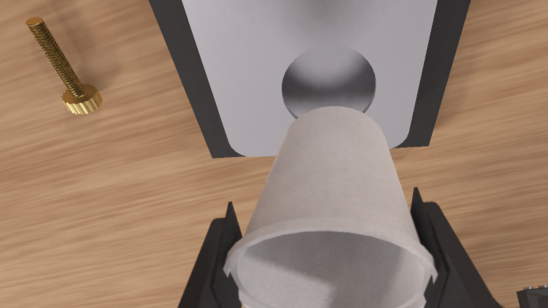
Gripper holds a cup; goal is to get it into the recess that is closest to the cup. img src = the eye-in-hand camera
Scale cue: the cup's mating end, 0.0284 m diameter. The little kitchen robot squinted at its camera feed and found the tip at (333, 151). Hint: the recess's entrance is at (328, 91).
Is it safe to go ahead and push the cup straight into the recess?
No. Swing the cup's tail end 4 deg right and 3 deg farther from the camera, pivoting on its tip. Shift the cup 0.0107 m farther from the camera. Then push it straight in.
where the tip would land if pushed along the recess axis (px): (327, 64)
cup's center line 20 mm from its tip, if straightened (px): (338, 209)
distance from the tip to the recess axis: 0.0107 m
